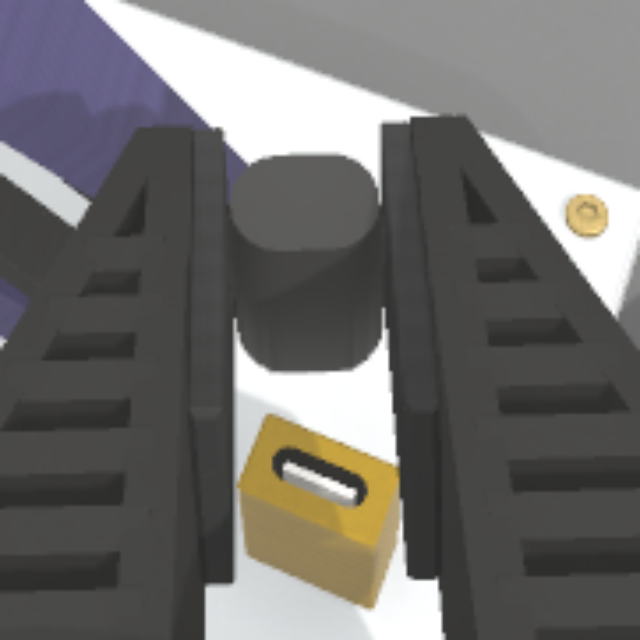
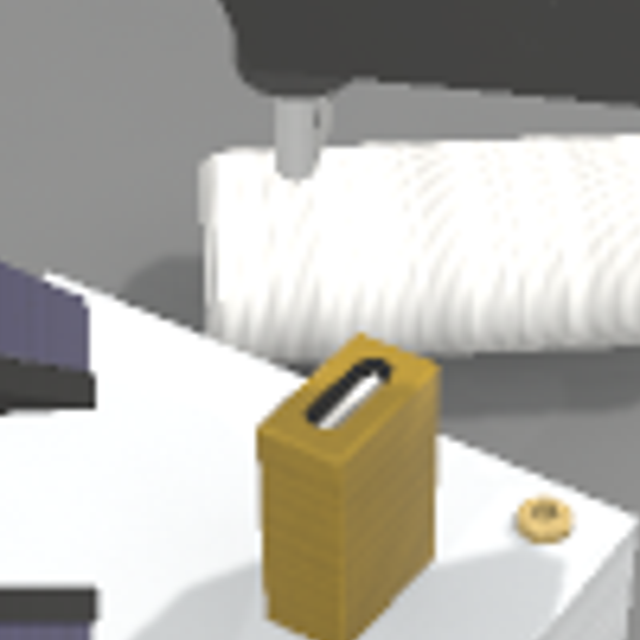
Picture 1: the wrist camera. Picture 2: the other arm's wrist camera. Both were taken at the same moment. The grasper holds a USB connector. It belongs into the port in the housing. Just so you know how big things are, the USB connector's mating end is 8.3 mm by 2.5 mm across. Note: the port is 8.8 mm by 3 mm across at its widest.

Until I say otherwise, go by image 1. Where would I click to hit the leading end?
(311, 358)
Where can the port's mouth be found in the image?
(319, 476)
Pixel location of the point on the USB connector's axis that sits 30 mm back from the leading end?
(304, 201)
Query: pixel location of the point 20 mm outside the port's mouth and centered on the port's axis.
(316, 391)
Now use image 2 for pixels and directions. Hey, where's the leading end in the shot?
(304, 148)
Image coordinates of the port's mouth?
(349, 392)
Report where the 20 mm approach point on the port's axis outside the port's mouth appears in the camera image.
(346, 150)
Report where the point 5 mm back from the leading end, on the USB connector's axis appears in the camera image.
(303, 81)
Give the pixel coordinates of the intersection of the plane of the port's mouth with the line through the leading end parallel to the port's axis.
(310, 391)
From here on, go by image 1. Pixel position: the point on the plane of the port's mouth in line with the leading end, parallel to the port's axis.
(315, 445)
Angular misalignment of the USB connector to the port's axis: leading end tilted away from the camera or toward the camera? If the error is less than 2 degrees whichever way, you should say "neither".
neither
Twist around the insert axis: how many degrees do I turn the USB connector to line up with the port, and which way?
24°, clockwise
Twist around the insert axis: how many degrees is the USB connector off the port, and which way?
24°, counterclockwise
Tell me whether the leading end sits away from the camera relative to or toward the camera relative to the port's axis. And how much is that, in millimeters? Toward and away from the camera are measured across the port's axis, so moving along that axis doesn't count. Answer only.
Away, 3 mm
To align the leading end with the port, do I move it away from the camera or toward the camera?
Toward
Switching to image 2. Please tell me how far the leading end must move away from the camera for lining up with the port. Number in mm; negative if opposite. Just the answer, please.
0
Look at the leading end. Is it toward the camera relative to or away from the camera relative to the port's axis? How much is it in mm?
0 mm
